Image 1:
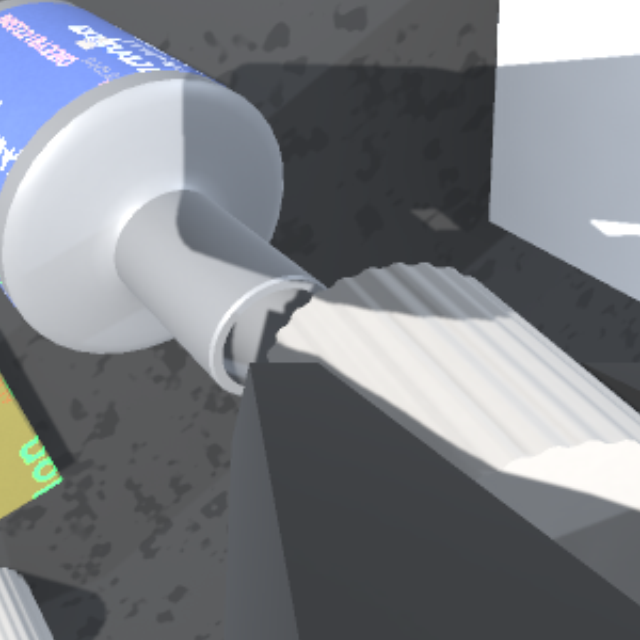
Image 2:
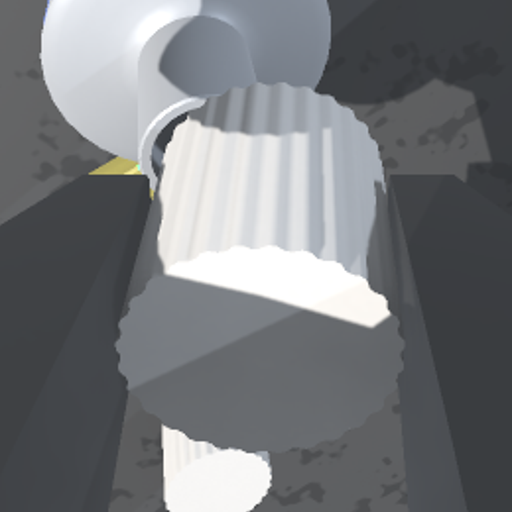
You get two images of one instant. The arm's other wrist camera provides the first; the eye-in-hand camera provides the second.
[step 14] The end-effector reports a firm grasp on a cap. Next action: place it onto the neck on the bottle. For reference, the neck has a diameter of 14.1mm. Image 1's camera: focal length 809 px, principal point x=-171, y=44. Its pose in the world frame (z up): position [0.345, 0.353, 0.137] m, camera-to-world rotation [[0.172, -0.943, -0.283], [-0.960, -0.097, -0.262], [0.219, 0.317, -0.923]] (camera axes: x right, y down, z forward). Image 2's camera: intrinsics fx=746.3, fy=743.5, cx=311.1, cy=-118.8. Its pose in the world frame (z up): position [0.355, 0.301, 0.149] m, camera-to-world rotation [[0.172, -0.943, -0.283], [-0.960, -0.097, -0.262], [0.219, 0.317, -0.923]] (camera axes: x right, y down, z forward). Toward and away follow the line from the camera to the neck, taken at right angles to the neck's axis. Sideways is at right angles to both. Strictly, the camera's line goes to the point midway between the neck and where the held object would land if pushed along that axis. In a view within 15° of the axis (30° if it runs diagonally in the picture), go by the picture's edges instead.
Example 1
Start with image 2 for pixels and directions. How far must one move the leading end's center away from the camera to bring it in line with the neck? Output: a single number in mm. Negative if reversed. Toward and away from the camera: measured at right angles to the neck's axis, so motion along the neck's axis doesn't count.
0.5
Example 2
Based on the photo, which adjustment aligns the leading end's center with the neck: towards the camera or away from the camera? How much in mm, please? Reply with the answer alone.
0.5 mm away
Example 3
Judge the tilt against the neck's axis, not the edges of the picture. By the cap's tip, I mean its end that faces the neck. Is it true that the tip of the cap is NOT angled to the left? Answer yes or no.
yes
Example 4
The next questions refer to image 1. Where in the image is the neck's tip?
x=275, y=339
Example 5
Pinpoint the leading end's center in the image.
x=383, y=362
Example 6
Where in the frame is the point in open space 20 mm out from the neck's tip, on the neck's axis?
x=470, y=514
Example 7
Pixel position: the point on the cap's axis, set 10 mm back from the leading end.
x=464, y=452
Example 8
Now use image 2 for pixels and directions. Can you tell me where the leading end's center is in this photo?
x=272, y=174
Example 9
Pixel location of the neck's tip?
x=206, y=152
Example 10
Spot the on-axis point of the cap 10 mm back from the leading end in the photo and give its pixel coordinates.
x=267, y=256
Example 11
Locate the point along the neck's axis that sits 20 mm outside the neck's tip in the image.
x=228, y=314
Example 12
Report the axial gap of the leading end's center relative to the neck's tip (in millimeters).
6.2
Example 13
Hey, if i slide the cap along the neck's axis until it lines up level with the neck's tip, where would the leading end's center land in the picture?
x=263, y=135
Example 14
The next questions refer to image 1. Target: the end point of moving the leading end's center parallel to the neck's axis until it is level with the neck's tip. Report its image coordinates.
x=330, y=319
